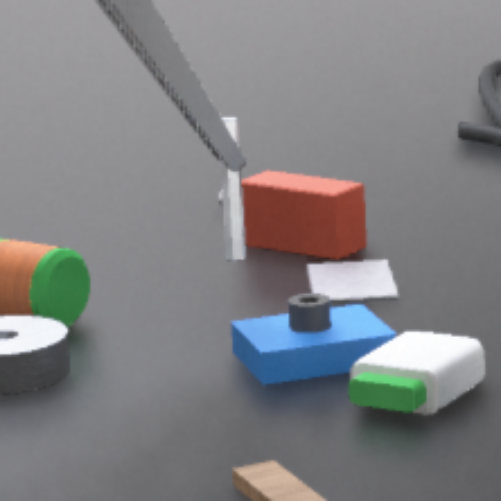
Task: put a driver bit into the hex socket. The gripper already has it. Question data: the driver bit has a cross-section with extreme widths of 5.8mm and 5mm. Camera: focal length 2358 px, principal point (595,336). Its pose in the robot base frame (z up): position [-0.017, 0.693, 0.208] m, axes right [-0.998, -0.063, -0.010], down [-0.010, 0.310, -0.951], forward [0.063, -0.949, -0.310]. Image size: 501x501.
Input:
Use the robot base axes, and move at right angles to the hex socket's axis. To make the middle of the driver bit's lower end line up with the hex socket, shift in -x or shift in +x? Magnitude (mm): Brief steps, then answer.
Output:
Move right ≈ 19.5 mm, along [-0.98, -0.21, 0.00]
Move away from the camera ≈ -19.0 mm, along [0.21, -0.98, 0.00]
x: 19.5 × -0.98 + -19.0 × 0.21 = -23.1 mm
Answer: 23.1 mm -x
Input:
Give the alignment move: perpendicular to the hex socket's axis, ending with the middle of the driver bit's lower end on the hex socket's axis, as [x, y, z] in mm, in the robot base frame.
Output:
[-23.0, 14.5, 0.0]
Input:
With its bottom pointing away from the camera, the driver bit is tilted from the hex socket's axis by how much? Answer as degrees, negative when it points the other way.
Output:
-6
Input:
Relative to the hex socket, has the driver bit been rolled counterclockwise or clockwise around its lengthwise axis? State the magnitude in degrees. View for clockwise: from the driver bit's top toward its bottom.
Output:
Unclear from this view: somewhere between 16° clockwise and 34° counterclockwise. A closer look or another angle would help.
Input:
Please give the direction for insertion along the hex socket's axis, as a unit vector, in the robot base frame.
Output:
[0.00, 0.00, -1.00]
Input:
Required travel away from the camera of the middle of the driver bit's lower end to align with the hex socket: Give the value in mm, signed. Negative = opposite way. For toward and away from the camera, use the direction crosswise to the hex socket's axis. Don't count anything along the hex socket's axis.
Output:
-19.0
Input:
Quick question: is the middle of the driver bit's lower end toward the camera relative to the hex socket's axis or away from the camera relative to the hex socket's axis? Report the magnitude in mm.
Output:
19.0 mm away
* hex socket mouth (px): (309,299)
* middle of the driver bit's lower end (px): (236,259)
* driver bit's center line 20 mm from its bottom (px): (232,189)
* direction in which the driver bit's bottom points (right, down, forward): [0.03, 0.98, 0.21]
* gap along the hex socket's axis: 7.0 mm
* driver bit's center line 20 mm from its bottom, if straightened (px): (232,190)
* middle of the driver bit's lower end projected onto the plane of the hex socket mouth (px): (237,283)
